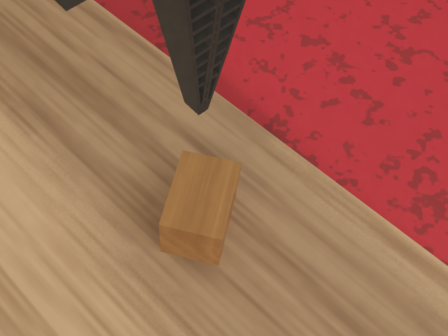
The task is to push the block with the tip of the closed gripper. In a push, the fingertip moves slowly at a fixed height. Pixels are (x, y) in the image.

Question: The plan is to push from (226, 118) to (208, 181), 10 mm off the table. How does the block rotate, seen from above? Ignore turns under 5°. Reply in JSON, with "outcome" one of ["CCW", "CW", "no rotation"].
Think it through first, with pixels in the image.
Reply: In the image, it goes mostly down.
The center of mass is at (200, 207).
The push's line passes through the center of mass.
Pushing down, through the center of mass, slides it with almost no turn.
Answer: {"outcome": "no rotation"}
